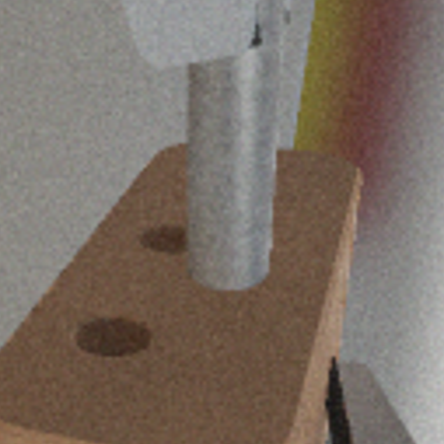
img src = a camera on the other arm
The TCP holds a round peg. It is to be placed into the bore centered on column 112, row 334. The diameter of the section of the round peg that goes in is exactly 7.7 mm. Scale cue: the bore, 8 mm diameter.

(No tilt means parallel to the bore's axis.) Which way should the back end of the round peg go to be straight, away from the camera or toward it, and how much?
Away from the camera, 8 degrees.

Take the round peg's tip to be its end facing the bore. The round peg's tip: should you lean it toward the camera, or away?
toward

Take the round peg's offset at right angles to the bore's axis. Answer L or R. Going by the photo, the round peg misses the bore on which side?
R

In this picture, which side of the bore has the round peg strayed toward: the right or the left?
It has strayed toward the right.

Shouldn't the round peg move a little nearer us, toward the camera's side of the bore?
No

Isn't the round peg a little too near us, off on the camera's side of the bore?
Yes

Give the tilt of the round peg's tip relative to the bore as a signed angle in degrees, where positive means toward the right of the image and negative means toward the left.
+2°
